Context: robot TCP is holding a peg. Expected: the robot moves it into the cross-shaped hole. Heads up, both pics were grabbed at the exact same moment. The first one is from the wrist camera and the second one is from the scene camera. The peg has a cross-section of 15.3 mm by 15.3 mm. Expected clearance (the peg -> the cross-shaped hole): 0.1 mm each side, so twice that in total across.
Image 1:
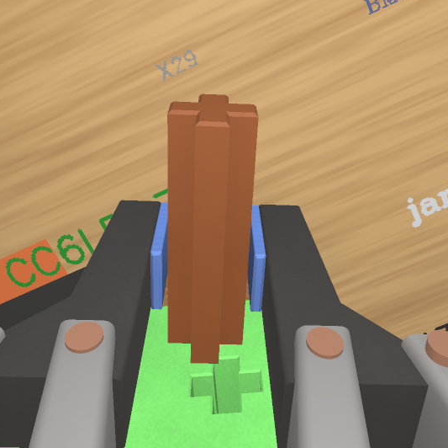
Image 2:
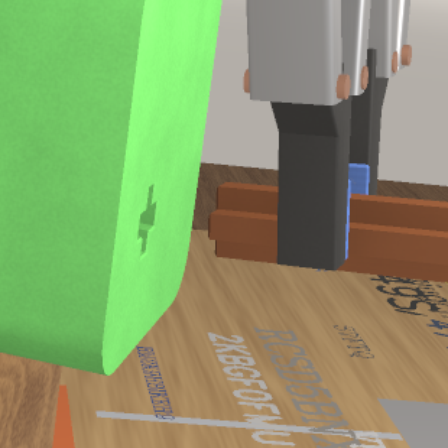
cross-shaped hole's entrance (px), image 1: (225, 382)
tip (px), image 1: (205, 335)
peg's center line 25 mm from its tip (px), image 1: (208, 235)
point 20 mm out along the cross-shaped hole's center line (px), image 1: (218, 304)
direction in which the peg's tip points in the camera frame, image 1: [-0.04, 0.93, 0.36]
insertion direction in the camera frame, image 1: [0.08, 0.96, 0.26]
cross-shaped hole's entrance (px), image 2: (148, 221)
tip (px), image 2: (218, 218)
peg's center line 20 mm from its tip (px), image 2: (310, 228)
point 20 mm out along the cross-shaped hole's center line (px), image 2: (239, 238)
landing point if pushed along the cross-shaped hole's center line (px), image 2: (153, 206)
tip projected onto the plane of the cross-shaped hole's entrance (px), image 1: (211, 392)

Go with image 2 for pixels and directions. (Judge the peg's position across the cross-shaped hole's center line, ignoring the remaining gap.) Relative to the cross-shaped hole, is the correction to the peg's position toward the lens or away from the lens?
Toward the lens

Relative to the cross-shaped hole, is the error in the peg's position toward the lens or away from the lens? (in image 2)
Away from the lens

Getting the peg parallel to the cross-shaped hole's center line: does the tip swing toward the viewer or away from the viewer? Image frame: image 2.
toward

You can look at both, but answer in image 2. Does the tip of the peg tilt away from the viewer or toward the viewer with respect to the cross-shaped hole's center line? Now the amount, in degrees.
8° away

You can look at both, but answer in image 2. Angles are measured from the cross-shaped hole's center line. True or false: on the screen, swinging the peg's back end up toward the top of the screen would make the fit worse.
True

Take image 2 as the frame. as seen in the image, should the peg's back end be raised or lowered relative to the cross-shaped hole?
it should be lowered.

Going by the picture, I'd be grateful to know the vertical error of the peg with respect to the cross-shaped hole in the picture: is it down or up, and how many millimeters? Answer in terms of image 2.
Up, 3 mm

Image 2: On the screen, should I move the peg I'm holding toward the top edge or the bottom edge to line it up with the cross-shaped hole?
bottom

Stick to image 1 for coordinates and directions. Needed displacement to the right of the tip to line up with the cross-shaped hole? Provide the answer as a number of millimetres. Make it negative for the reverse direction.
3

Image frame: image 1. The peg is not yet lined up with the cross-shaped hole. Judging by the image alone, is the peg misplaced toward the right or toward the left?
Toward the left
